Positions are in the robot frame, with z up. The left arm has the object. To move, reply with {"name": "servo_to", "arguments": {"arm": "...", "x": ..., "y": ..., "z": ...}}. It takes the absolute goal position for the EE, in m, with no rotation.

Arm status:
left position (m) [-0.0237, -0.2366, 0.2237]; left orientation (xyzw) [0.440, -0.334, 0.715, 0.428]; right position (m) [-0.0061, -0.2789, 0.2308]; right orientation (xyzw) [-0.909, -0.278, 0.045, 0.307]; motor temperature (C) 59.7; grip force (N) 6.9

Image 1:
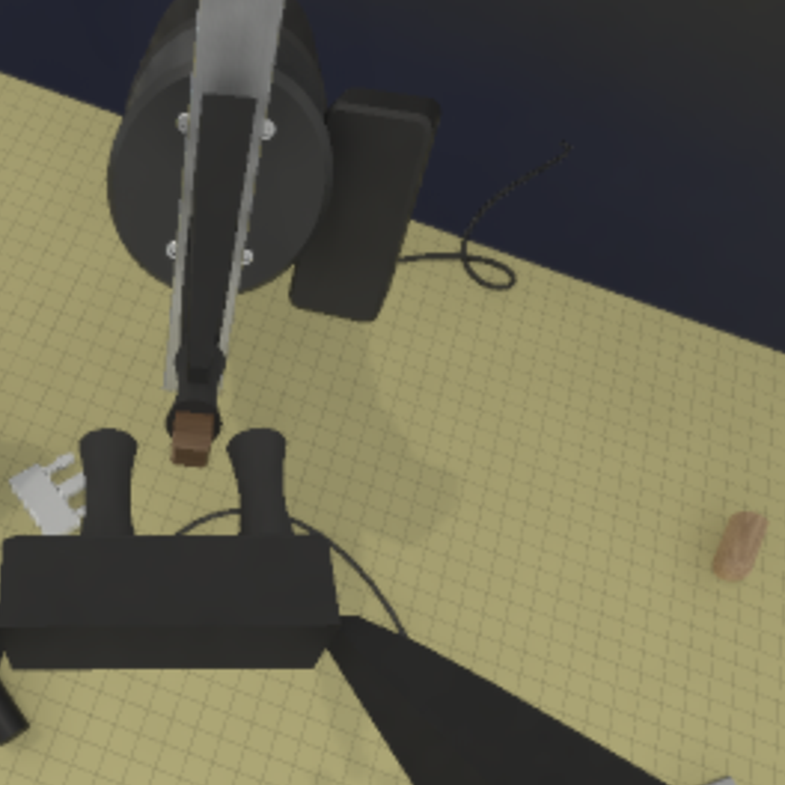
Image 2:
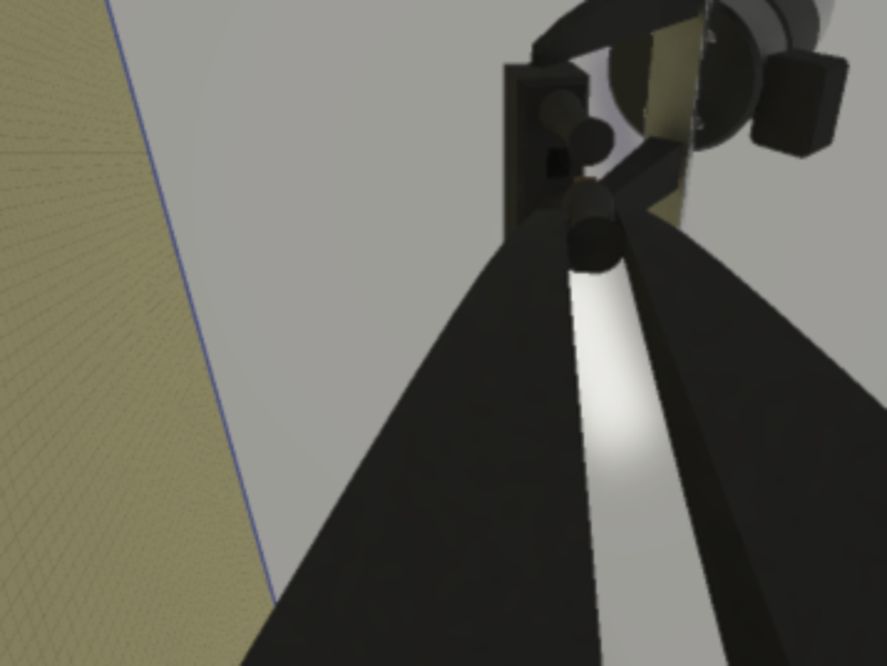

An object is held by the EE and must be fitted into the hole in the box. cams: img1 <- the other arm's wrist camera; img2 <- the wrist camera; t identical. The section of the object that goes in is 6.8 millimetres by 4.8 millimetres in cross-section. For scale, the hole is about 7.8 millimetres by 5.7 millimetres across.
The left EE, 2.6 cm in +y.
{"name": "servo_to", "arguments": {"arm": "left", "x": -0.0237, "y": -0.2106, "z": 0.2237}}
